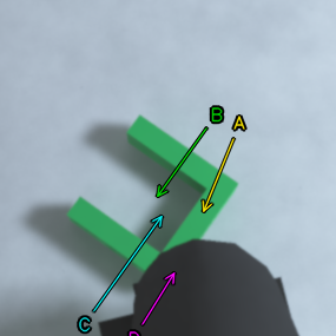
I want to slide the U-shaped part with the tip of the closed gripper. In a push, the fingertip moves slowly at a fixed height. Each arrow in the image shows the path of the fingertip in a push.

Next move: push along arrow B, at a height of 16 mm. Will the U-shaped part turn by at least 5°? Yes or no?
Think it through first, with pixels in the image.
The push goes from [206, 128] to [157, 196].
In the image, it goes mostly down.
The center of mass is at [162, 209].
The push's line passes left of the center of mass.
Pushing down, left of the center of mass, turns it counterclockwise.
Answer: Yes
